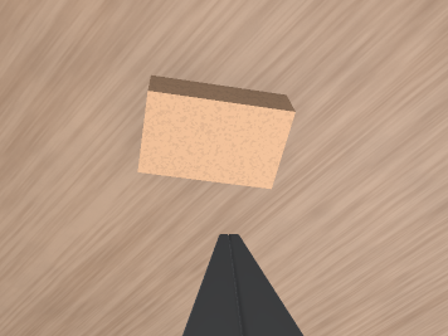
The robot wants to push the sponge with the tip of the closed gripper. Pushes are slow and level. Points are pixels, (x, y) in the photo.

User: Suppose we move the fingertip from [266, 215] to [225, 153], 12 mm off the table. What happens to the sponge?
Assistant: It slides, and turns counterclockwise by about 10° (seen from above).
